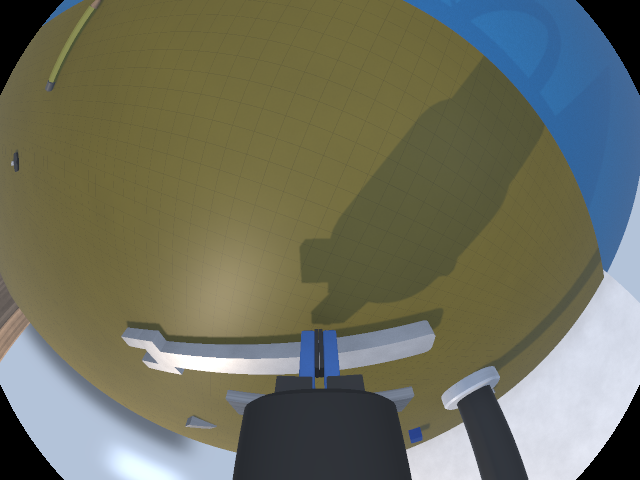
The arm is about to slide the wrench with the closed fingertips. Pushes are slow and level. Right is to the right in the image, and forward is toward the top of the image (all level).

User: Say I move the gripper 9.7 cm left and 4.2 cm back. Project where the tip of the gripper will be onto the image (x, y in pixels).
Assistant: [202, 357]

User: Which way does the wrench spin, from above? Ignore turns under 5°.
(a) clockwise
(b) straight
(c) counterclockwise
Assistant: b

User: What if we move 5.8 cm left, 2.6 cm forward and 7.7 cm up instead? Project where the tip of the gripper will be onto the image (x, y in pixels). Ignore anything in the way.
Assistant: [168, 425]

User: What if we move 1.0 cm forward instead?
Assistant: [318, 324]
